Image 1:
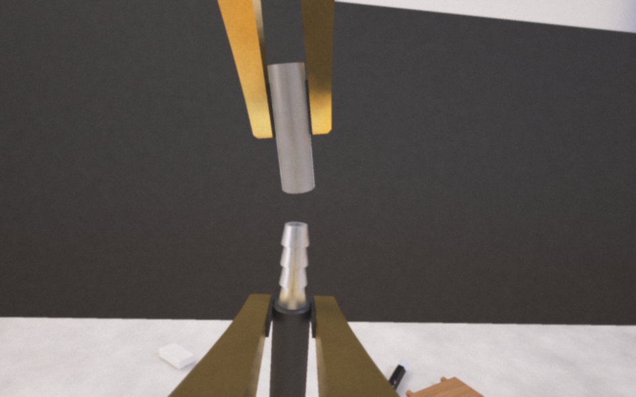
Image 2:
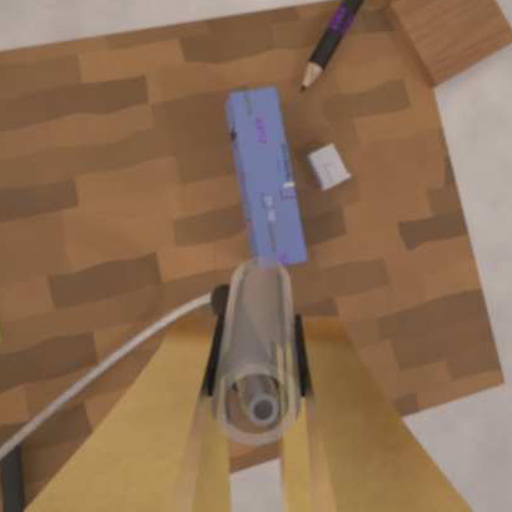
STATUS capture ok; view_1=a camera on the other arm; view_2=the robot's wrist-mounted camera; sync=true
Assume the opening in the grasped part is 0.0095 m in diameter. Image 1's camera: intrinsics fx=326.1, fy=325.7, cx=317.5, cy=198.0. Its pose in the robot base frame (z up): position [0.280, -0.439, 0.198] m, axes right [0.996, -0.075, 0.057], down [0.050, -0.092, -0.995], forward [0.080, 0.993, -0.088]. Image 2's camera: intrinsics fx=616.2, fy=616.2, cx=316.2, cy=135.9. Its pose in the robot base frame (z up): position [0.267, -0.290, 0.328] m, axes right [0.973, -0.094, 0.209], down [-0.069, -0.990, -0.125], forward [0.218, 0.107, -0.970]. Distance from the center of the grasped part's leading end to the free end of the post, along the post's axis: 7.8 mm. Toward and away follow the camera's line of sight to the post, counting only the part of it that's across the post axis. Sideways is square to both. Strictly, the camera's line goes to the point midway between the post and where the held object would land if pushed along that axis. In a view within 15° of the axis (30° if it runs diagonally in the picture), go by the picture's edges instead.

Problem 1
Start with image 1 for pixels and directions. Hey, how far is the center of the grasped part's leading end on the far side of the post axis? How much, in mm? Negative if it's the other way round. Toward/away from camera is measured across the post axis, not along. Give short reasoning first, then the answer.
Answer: Image 1: leading end at [298, 188], post at [296, 224]
Image 2: leading end at [260, 284], post at [263, 409]
Let g be the gap along the axis, d the offset away from image 1's camera, and s the offset to the right in image 1
s ≈ 0.2 mm
In image 1 it looks 14.6 mm out along the axis: 0.97 g + 0.23 d = 14.6
In image 2 it looks -23.8 mm out along the axis: 0.37 g - 0.9 d + 0.25 s = -23.8
Solving: g = 8.0 mm, d = 29.8 mm
Answer: 29.8
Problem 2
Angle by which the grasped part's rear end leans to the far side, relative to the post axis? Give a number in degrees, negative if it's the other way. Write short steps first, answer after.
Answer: If it were straight, the grasped part would be seen about 83° from end-on
It's seen about 72° from end-on
Its rear end leans 83 - 72 = 11° to the near side, so its leading end points to the far side
Answer: -11
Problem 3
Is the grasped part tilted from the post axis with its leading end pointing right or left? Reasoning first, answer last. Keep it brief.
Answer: Leading end at [298, 188]
30 mm back along its center line: [290, 111]
If it were straight, that would be at [302, 112]
The difference has a component of 11.6 px left
At about 2.64 px/mm, that's 11.6 / 2.64 = 4.4 mm
Its rear end leans asin(4.4 / 30) = 8° that way, so its leading end points right
Answer: Right
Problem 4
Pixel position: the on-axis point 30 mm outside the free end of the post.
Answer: [301, 128]
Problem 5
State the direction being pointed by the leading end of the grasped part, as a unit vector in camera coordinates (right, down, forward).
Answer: [0.08, 0.94, 0.34]
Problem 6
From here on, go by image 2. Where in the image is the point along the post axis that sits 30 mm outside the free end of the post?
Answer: [284, 471]
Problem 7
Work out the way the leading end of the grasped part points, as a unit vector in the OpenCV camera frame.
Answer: [-0.08, -0.14, 0.99]
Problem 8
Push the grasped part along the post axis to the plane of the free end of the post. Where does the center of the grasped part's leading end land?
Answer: [256, 278]
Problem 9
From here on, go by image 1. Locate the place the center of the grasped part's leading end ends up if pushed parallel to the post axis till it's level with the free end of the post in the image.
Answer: [297, 207]
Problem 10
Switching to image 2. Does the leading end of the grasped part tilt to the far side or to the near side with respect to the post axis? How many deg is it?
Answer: Near side, 7°
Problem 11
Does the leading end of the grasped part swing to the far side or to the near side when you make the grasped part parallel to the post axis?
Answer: Far side
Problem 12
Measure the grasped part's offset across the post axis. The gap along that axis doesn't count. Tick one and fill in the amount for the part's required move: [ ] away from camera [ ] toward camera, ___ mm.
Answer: Away from camera, 27.8 mm
